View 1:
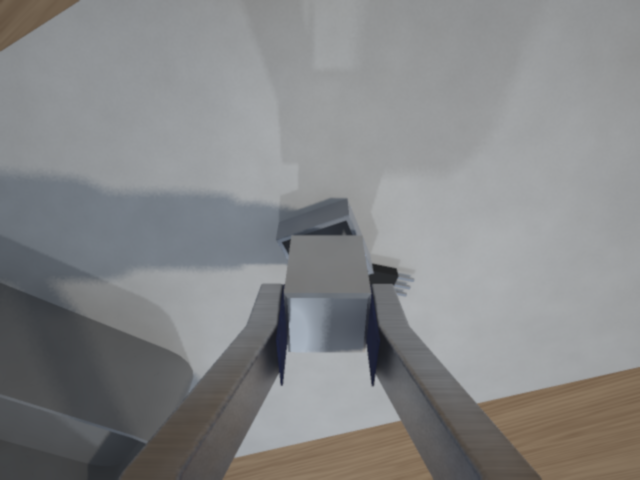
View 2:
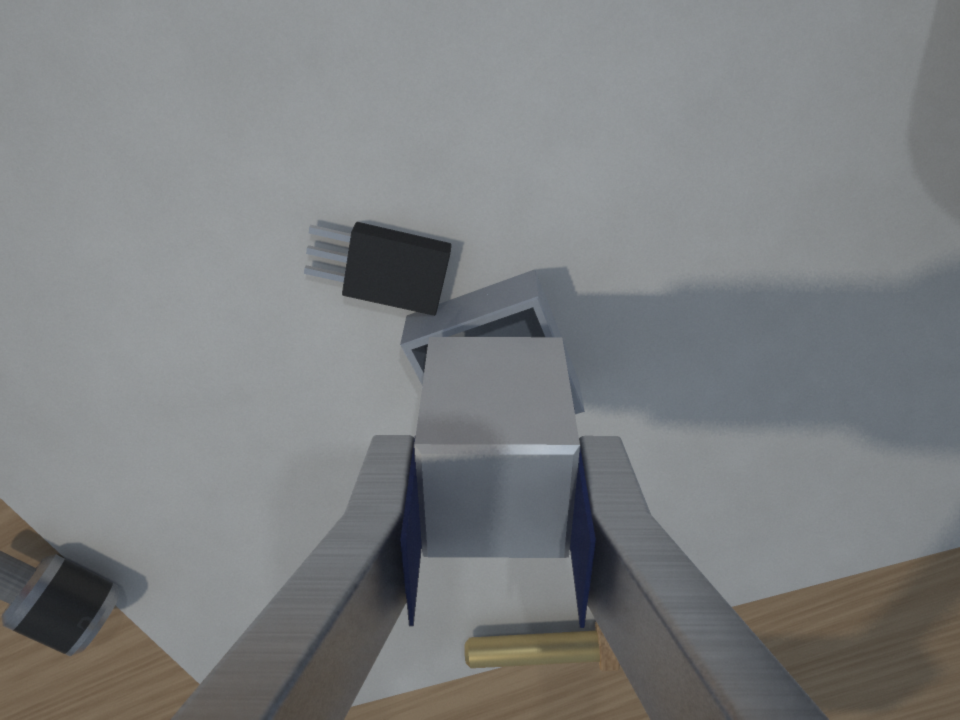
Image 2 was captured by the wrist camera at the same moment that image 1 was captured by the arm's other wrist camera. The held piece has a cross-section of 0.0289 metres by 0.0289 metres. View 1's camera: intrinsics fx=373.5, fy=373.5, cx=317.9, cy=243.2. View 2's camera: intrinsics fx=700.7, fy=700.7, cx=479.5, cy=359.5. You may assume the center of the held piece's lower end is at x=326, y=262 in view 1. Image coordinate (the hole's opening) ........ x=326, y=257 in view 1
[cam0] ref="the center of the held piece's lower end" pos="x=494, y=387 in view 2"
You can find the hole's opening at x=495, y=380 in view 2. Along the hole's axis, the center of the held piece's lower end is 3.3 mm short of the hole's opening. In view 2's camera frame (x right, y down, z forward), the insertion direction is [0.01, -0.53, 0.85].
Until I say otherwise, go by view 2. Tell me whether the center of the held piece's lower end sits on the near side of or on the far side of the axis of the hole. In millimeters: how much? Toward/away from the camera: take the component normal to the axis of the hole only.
0.0 mm
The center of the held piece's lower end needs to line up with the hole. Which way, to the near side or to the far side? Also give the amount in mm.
0.0 mm
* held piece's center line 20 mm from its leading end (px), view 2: x=495, y=444
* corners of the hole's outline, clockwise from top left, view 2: x=411, y=349, x=533, y=307, x=574, y=409, x=461, y=444
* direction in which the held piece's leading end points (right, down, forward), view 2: [0.01, -0.55, 0.83]
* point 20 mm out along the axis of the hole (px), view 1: x=326, y=287
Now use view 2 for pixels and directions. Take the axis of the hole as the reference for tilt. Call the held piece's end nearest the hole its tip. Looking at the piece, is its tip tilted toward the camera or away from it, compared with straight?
toward
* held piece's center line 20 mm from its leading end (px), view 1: x=326, y=292
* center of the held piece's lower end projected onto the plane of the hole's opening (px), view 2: x=494, y=380
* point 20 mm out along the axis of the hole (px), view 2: x=495, y=432
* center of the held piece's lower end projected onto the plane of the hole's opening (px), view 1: x=326, y=257
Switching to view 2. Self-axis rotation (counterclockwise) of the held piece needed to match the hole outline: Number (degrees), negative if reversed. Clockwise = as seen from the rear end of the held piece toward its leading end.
22
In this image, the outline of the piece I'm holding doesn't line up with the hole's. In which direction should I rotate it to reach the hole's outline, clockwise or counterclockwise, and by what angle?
Counterclockwise, 22°.
